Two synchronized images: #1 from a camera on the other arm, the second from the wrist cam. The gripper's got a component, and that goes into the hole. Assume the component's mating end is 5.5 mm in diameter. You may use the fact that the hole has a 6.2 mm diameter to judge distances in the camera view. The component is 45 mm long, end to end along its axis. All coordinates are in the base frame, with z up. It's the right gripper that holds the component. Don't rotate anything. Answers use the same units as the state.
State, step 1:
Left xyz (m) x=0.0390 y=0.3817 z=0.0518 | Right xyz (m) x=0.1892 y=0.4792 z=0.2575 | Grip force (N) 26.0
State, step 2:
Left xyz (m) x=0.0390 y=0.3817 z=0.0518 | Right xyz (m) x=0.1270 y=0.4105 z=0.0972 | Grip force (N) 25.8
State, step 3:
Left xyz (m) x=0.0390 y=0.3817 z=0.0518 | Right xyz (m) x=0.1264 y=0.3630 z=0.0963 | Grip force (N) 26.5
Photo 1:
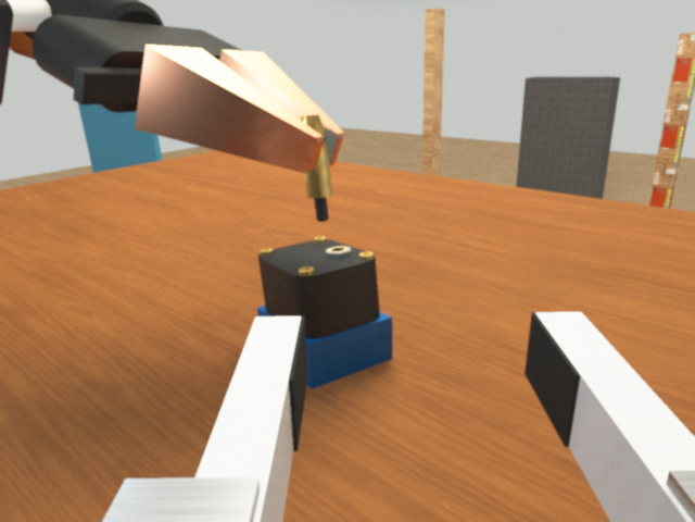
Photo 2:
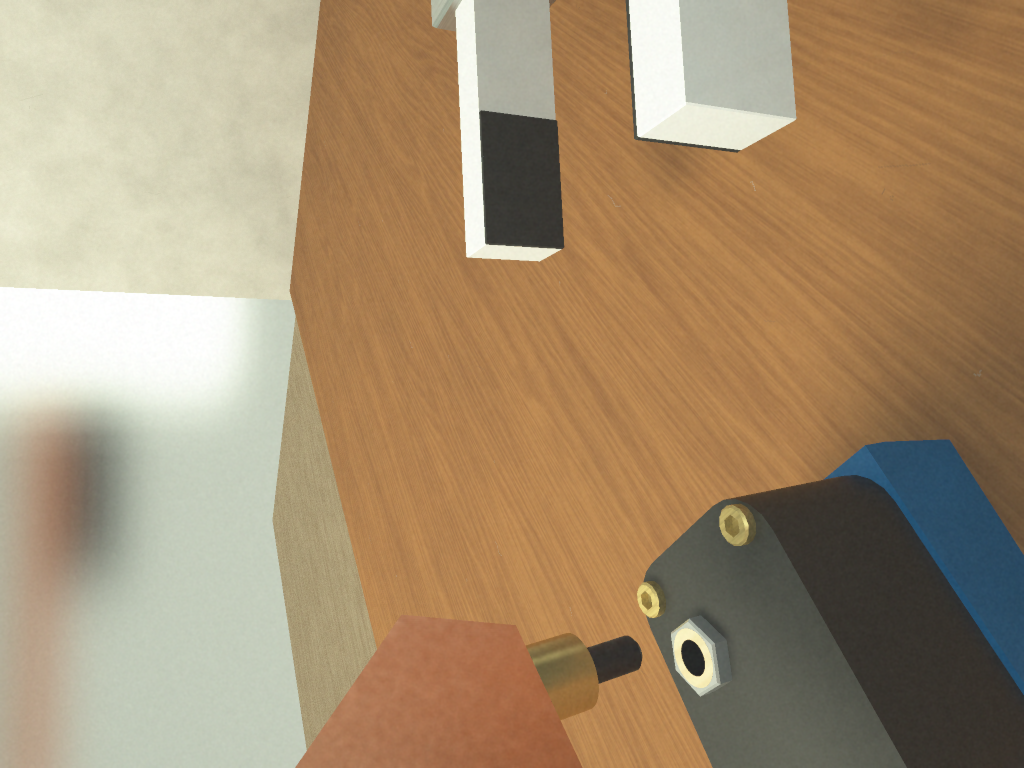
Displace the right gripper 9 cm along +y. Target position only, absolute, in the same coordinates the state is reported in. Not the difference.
x=0.1264 y=0.4530 z=0.0963
